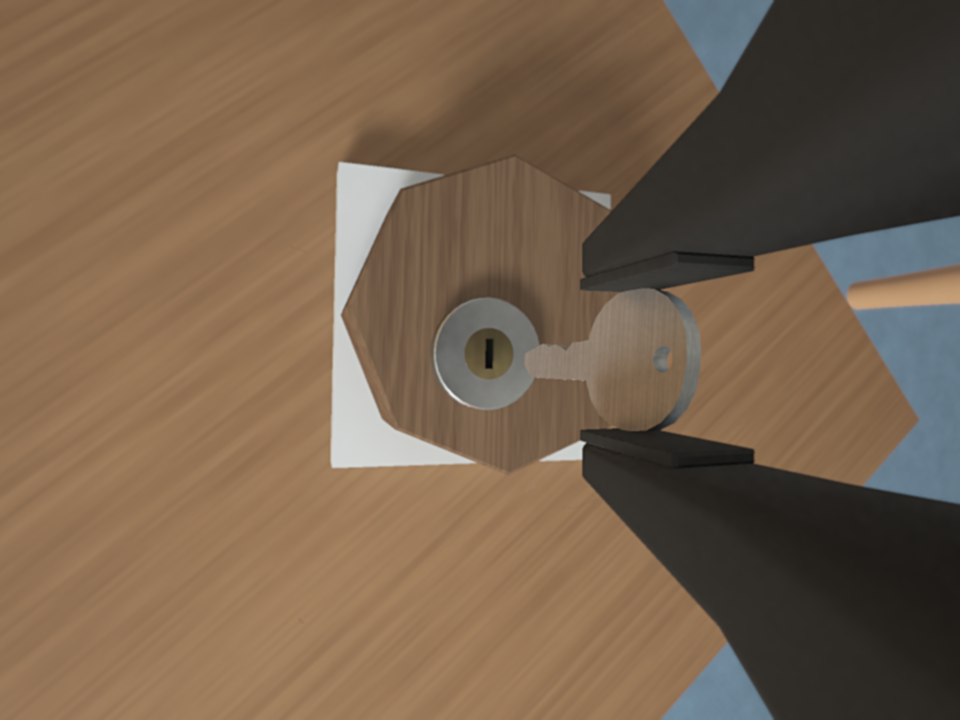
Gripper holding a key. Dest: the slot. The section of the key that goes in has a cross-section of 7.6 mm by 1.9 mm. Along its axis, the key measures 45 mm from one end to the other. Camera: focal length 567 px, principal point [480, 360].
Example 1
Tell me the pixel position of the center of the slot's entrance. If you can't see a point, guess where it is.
[489, 353]

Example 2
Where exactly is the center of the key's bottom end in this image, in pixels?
[528, 359]

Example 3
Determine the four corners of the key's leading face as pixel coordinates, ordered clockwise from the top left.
[524, 353], [532, 354], [531, 365], [524, 364]

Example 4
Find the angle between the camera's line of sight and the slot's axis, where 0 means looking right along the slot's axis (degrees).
17.8°

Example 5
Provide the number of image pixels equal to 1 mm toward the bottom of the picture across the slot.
3.8

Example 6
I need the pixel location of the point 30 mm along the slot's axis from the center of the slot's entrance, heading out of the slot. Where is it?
[532, 352]

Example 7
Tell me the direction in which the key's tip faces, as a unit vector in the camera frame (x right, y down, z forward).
[-0.46, 0.00, 0.89]

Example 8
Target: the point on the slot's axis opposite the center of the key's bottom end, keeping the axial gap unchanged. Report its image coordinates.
[528, 352]

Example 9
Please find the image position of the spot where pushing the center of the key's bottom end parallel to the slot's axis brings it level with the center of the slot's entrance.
[488, 359]

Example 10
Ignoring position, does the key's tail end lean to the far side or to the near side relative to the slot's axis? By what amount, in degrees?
Far side, 10.6°

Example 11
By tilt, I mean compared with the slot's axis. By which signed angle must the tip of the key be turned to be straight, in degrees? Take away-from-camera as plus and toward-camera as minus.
+10.6°

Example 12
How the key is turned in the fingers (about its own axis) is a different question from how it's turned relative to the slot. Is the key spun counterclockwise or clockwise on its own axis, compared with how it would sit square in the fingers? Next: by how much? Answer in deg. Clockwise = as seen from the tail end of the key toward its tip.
Clockwise, 4.0°

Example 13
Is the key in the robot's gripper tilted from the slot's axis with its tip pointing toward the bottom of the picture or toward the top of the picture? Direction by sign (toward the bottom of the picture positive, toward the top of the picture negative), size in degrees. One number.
-0.4

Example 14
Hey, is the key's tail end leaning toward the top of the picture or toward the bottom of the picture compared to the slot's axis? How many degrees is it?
Down, 0.4°
